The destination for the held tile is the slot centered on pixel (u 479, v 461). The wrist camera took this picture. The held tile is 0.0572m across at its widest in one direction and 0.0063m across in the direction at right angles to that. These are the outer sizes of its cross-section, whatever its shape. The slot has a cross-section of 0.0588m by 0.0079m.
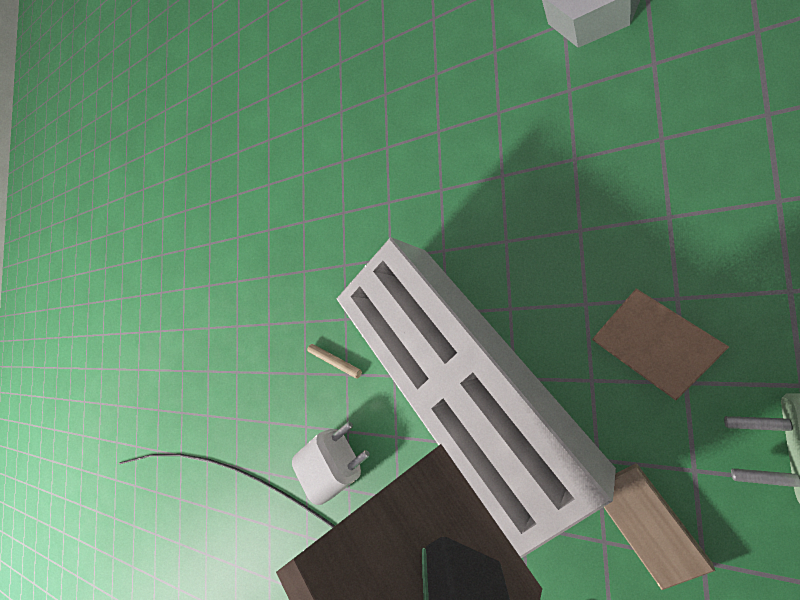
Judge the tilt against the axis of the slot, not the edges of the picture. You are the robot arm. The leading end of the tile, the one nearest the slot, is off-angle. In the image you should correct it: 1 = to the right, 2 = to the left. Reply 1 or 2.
1

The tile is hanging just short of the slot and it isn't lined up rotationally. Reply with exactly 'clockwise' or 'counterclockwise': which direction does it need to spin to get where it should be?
counterclockwise

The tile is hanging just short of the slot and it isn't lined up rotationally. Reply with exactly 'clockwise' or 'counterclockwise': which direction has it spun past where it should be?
clockwise

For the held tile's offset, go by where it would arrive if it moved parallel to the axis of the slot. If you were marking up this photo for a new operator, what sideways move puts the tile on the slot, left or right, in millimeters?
Left, 6.2 mm

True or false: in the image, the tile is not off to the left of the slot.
True

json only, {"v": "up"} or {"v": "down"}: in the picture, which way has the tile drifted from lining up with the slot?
{"v": "down"}

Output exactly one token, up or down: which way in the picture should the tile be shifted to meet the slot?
up
